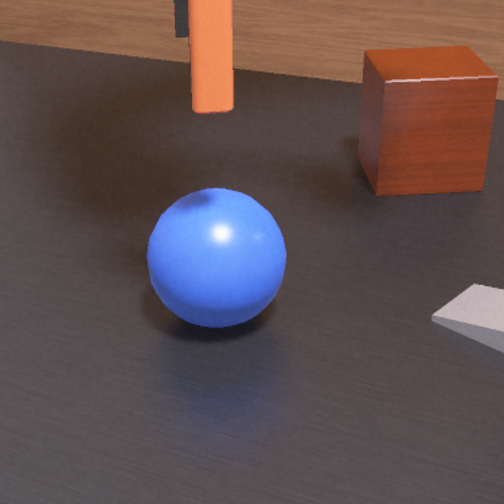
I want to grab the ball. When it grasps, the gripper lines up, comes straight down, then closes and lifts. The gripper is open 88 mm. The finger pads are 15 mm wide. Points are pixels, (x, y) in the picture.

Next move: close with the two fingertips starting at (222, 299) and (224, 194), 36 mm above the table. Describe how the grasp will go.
It's held firmly, and lifts cleanly.
